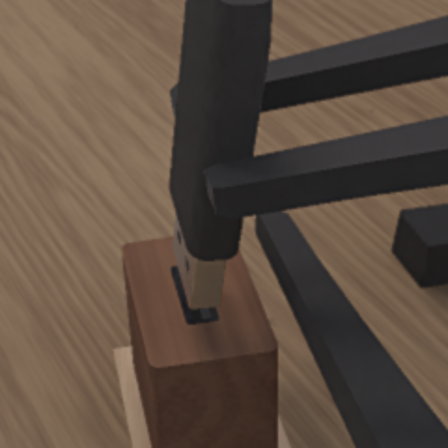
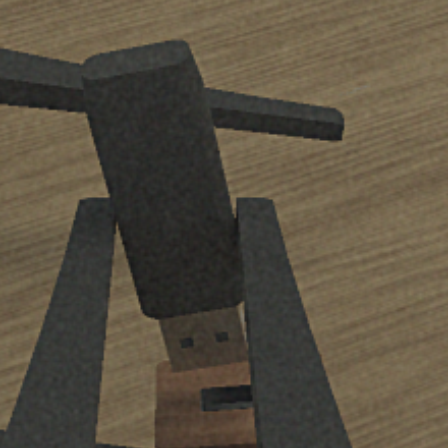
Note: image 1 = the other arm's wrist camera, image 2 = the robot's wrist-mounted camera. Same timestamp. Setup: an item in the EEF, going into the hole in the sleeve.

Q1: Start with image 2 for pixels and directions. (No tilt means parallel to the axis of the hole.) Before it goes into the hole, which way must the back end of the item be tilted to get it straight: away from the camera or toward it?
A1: The back end must be tilted 5° away from the camera.
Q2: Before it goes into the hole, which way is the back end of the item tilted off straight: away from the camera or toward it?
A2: The back end is tilted 5° toward the camera.
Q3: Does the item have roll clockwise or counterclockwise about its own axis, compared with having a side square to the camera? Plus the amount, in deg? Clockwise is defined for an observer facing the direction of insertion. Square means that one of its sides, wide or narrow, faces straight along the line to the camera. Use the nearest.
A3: Clockwise, 8°
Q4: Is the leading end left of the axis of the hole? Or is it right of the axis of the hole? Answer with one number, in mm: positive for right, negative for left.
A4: -4
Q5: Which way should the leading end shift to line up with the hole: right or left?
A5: Right
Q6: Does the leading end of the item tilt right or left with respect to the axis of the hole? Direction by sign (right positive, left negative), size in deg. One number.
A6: 7
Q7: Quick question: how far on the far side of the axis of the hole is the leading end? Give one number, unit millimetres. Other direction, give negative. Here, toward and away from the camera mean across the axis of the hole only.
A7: 1
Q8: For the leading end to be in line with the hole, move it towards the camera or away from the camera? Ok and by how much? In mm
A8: Towards, 1 mm
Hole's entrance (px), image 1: x=193, y=292
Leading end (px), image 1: x=195, y=275
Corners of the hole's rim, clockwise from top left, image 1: x=169, y=266, x=200, y=262, x=220, y=320, x=186, y=325
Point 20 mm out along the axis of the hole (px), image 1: x=188, y=191
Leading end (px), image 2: x=211, y=356
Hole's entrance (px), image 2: x=241, y=397
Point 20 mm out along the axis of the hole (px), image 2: x=232, y=287
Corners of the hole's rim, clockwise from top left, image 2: x=199, y=388, x=281, y=382, x=284, y=406, x=200, y=412
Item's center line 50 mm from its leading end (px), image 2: x=140, y=80
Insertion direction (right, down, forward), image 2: [0.08, 0.94, 0.33]
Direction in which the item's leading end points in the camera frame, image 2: [0.20, 0.89, 0.41]
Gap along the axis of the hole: 7 mm
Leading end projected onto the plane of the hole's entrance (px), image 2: x=214, y=396
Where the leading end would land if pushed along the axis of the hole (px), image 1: x=197, y=312
